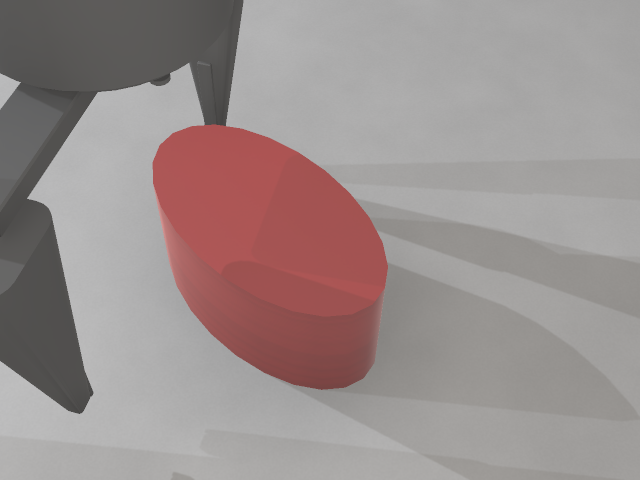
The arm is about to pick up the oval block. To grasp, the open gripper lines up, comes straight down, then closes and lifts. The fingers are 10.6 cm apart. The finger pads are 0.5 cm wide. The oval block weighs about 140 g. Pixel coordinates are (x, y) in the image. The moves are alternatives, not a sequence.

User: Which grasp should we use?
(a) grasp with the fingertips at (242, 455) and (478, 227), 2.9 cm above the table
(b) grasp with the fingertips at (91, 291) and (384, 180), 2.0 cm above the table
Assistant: (b)

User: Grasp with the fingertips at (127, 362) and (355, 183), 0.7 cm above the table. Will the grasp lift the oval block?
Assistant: Yes.

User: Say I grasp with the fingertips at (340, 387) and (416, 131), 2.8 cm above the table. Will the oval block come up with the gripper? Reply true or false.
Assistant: false

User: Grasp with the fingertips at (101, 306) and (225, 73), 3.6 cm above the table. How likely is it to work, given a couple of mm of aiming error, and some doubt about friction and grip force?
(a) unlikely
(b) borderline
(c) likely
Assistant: a

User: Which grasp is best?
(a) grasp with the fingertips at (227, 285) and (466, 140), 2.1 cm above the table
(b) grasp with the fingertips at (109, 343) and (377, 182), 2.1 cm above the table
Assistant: (b)

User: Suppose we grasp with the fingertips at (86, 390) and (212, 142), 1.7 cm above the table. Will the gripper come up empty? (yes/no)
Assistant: yes
